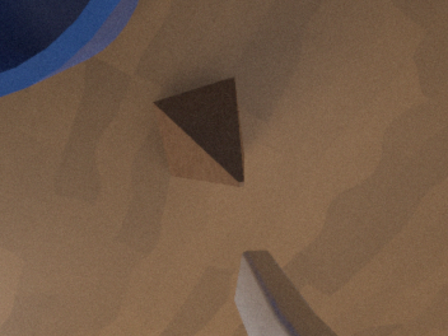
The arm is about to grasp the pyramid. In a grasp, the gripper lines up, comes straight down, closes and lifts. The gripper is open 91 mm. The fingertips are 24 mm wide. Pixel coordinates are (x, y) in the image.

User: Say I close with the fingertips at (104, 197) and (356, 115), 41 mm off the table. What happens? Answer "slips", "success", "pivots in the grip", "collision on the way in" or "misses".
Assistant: success
